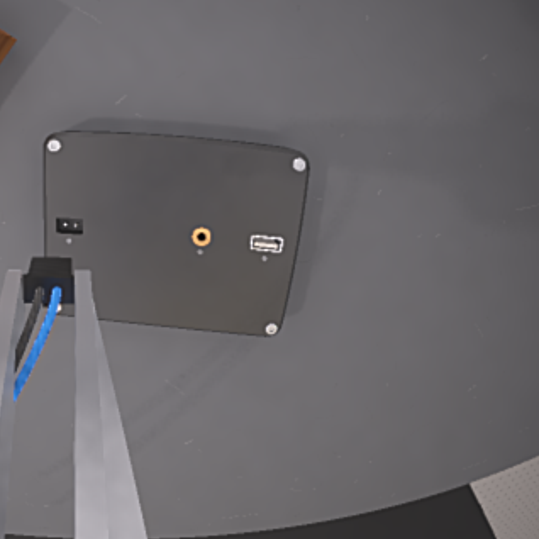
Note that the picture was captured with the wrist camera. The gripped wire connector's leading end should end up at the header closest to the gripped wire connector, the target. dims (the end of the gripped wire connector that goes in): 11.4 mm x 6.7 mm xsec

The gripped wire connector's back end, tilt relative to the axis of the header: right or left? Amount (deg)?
right, 13°
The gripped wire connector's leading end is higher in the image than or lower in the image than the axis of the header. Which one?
higher
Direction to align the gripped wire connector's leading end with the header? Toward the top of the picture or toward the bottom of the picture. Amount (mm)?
down, 3.7 mm
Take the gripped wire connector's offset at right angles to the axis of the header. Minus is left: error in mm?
8.6 mm
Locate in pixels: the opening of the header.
(69, 226)
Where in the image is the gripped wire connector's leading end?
(51, 267)
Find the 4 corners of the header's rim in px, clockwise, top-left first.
(55, 217), (83, 219), (82, 235), (55, 233)
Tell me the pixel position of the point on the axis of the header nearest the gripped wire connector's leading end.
(23, 277)
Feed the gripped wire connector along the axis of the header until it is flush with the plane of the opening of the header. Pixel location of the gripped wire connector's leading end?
(89, 218)
